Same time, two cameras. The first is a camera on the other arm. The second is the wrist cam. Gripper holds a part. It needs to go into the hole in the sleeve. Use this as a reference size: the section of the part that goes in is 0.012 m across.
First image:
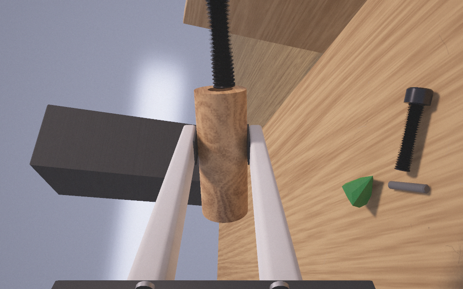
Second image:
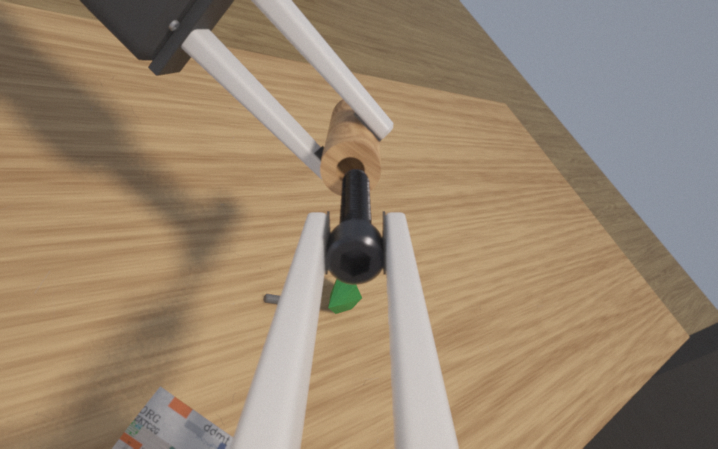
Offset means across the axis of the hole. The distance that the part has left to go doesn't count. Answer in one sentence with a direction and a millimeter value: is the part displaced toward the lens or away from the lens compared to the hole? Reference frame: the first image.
It is displaced 4.9 mm away from the lens.
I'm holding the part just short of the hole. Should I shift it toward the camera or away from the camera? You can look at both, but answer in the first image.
I should shift it toward the camera.
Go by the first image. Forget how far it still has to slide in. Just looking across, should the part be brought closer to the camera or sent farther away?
closer
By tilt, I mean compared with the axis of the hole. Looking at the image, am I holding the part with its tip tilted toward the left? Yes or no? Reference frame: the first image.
No
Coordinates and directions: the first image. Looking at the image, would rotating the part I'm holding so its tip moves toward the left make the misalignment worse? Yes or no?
No
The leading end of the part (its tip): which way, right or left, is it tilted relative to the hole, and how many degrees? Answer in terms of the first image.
Right, 2°
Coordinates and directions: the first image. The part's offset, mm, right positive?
2.0 mm
